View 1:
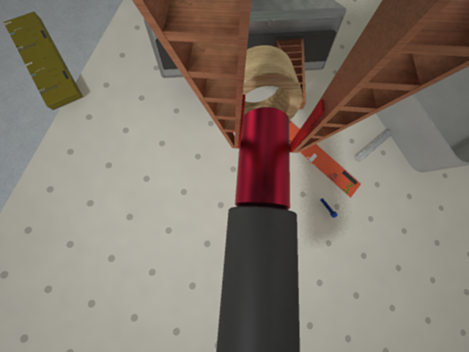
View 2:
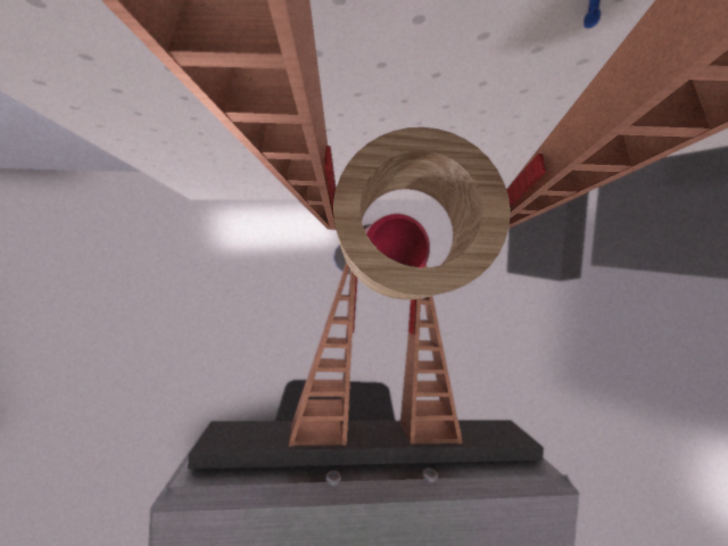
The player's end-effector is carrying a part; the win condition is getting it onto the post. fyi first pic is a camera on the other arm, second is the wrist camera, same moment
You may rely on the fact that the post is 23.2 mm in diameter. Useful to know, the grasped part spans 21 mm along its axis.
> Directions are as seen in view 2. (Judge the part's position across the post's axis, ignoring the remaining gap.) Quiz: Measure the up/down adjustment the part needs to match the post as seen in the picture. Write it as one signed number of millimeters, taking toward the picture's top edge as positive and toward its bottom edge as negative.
-3.7 mm
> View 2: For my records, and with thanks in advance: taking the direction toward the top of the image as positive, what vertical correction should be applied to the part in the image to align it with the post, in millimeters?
-3.7 mm
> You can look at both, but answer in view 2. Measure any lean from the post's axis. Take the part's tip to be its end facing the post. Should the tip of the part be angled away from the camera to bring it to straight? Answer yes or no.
no
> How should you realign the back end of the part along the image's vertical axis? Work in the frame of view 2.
Tilt it down
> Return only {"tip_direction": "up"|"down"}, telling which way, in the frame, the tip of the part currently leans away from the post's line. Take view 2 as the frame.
{"tip_direction": "down"}
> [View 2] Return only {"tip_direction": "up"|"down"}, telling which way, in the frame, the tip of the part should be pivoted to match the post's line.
{"tip_direction": "up"}
